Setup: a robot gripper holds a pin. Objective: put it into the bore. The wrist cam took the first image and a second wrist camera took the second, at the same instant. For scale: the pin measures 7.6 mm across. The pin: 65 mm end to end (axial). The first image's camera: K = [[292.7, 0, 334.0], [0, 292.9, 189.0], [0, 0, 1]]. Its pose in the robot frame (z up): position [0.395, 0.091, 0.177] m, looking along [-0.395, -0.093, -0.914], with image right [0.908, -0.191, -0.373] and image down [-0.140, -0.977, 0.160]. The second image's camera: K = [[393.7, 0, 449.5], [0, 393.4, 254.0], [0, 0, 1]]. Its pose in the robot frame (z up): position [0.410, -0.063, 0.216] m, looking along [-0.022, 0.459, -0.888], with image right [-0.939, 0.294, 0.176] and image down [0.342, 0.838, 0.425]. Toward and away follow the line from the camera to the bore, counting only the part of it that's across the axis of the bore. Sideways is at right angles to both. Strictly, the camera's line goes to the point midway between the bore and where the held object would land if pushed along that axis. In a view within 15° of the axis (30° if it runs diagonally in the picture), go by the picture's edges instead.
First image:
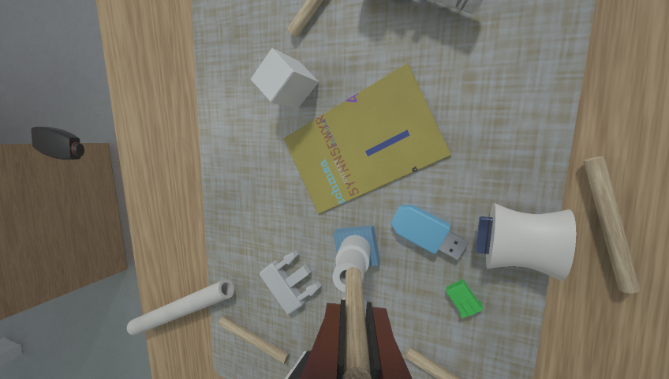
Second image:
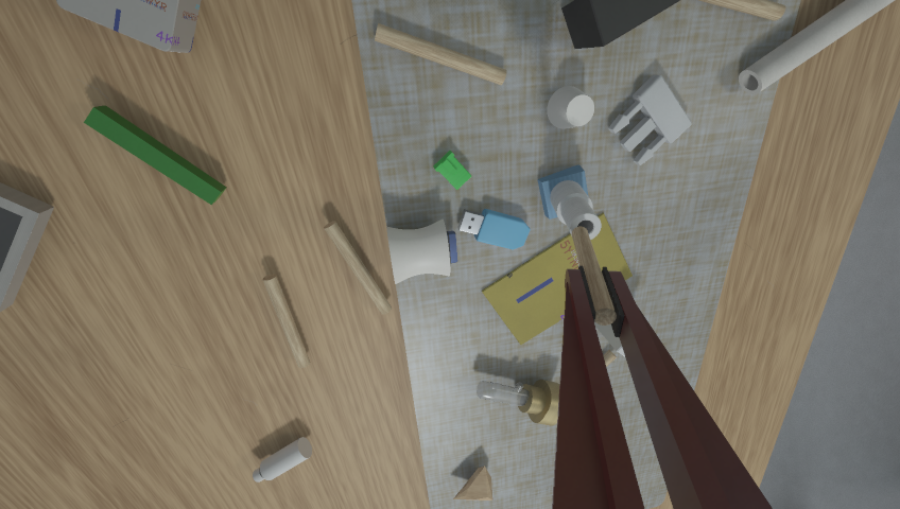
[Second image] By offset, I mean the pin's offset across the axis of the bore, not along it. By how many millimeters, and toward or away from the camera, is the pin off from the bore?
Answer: 0.8 mm away from the camera.
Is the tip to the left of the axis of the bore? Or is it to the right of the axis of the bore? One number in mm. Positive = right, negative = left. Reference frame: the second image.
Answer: -3.7
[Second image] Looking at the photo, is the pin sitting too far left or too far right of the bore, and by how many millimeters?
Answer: Too far left, 3.7 mm
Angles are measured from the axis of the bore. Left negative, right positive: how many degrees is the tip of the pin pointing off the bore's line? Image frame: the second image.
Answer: 5°
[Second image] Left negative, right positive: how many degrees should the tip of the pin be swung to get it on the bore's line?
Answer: -5°
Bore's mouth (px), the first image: (347, 278)
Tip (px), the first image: (353, 274)
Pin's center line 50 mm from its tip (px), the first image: (355, 341)
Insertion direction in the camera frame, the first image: [0.16, -0.12, 0.98]
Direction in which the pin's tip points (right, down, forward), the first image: [0.05, -0.13, 0.99]
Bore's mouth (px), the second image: (585, 227)
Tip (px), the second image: (579, 233)
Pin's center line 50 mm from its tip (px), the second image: (597, 291)
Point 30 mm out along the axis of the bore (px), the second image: (603, 258)
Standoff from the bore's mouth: 0.8 mm
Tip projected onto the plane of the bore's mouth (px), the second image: (579, 232)
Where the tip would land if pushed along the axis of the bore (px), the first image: (353, 273)
